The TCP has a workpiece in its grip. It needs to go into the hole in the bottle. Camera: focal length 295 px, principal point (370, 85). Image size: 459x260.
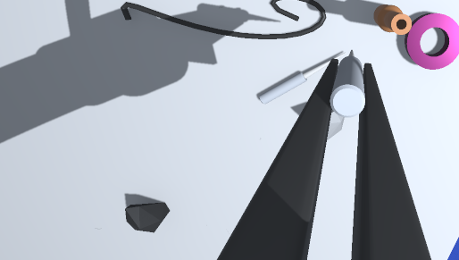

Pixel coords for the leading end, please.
(351, 50)

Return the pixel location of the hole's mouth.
(401, 24)

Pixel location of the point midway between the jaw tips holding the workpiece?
(350, 73)

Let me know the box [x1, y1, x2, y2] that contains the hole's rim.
[396, 19, 406, 29]

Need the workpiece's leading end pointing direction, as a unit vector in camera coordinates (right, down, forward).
[-0.05, -0.27, 0.96]

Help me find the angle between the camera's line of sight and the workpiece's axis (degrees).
9 deg

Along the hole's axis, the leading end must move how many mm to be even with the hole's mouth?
Unclear from nearly end-on: about 0 to 8 mm. A look from the side would help.

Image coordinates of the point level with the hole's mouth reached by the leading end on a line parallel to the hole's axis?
(351, 50)

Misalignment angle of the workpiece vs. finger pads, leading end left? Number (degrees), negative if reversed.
0

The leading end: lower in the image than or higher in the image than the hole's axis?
lower

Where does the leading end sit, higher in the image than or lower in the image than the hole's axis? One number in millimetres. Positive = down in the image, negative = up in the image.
+16.6

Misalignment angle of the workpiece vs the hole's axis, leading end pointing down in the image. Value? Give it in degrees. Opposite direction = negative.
0
